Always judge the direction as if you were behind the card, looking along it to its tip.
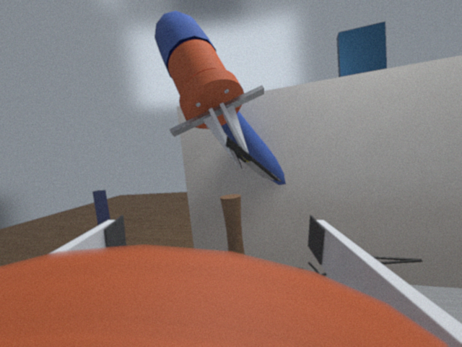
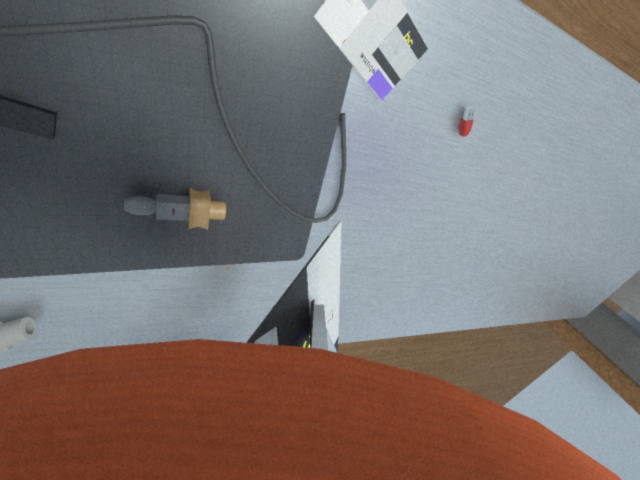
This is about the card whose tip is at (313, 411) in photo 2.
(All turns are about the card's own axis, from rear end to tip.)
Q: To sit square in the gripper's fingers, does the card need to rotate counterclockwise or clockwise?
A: counterclockwise
